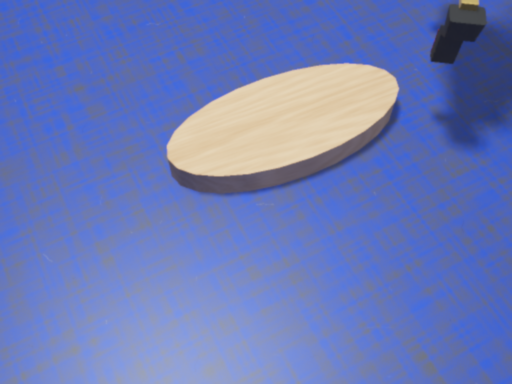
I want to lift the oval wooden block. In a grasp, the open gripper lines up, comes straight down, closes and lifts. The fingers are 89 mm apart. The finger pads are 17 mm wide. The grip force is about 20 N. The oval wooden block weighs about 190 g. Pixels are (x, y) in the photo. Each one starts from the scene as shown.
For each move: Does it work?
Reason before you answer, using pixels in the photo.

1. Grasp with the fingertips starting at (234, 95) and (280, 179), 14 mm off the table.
Way in: clear.
The fingers overlap it by 11 mm from their tips.
Width at the pads: 81 mm
Once gripped, the pads press on it head-on.
Weight: about 190 g
Center of mass: (285, 126), 26 mm horizontally from the middle of where it's gripped
The pads can hold that.
Answer: Yes

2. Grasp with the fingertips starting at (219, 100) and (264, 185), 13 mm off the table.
Way in: clear.
The fingers overlap it by 12 mm from their tips.
Width at the pads: 79 mm
Once gripped, the pads press on it about 10° from head-on.
Weight: about 190 g
Center of mass: (285, 126), 38 mm horizontally from the middle of where it's gripped
The pads can hold that.
Answer: Yes

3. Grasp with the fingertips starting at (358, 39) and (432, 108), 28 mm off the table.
Way in: clear.
Between the pads: nothing. They close 4 mm short of it.
Answer: No

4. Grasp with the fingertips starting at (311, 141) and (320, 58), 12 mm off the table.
Way in: a finger hits the oval wooden block at (302, 131).
Answer: No

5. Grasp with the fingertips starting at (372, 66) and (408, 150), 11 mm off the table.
Way in: clear.
The fingers overlap it by 13 mm from their tips.
They meet a corner or a slope.
That's too steep for friction to hold.
Answer: No

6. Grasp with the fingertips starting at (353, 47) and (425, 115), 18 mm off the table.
Way in: clear.
The fingers overlap it by 6 mm from their tips.
They meet a corner or a slope.
That's too steep for friction to hold.
Answer: No

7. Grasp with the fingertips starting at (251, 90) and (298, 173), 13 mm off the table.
Way in: clear.
The fingers overlap it by 12 mm from their tips.
Width at the pads: 83 mm
Once gripped, the pads press on it head-on.
Weight: about 190 g
Center of mass: (285, 126), 11 mm horizontally from the middle of where it's gripped
The pads can hold that.
Answer: Yes
